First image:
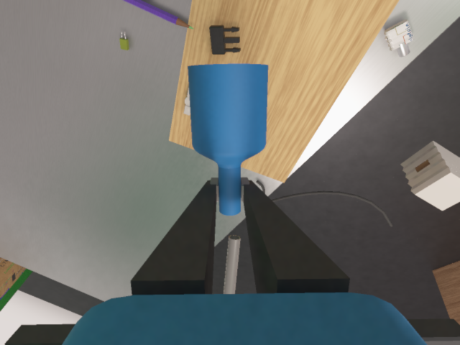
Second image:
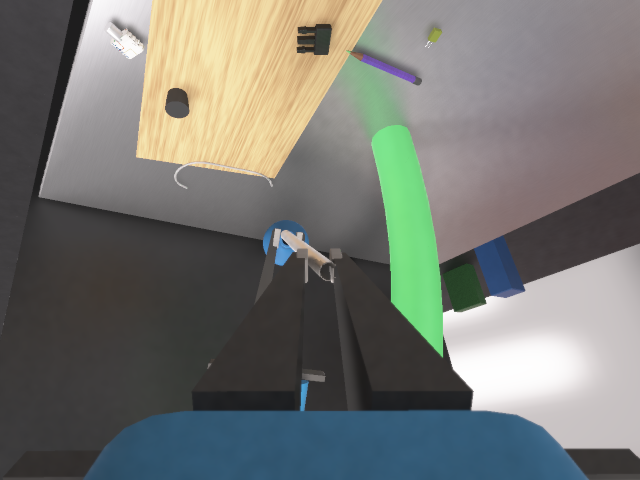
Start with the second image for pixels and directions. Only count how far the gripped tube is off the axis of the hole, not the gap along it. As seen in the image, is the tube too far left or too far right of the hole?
Too far left

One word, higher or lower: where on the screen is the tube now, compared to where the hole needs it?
higher

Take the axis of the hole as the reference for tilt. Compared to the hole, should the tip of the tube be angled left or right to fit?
Right.

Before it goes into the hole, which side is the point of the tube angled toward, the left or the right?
It's angled toward the left.

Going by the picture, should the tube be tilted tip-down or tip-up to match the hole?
tip-down
